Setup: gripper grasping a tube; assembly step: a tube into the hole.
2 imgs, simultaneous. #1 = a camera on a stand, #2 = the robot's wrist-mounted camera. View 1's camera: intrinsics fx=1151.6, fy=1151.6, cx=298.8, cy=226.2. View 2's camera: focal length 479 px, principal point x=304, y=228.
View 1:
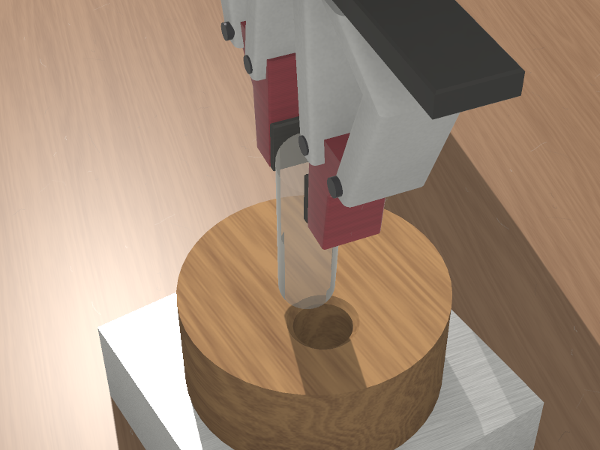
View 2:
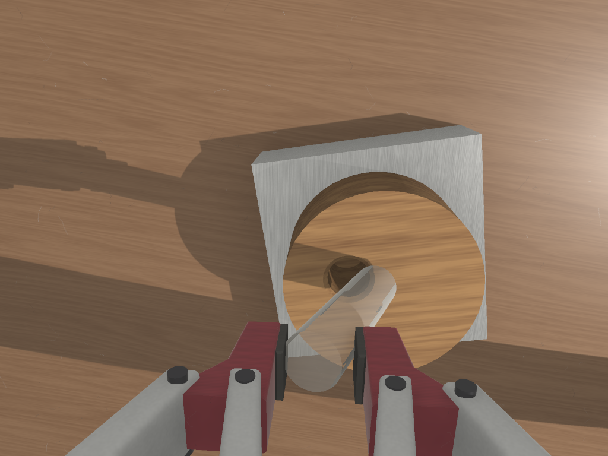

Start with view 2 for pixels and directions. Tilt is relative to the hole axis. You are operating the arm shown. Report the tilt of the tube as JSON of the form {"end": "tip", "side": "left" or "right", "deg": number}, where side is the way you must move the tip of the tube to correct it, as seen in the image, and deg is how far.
{"end": "tip", "side": "left", "deg": 17}
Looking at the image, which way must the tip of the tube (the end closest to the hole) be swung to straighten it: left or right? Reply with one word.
left
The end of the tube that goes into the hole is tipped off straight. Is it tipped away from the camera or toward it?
away
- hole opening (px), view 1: x=323, y=321
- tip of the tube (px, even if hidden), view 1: x=306, y=284
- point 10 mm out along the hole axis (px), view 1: x=323, y=297
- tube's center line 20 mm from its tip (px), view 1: x=307, y=255
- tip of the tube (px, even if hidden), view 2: x=375, y=285
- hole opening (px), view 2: x=348, y=279
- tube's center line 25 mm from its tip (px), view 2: x=359, y=305
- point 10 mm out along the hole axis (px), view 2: x=349, y=290
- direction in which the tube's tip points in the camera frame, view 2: [0.37, -0.16, 0.91]
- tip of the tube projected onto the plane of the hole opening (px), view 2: x=374, y=279
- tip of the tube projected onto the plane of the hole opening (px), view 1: x=306, y=298
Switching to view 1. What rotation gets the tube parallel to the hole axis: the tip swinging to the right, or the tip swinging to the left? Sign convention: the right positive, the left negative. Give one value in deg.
+1
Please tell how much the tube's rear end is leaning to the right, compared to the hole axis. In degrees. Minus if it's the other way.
+1
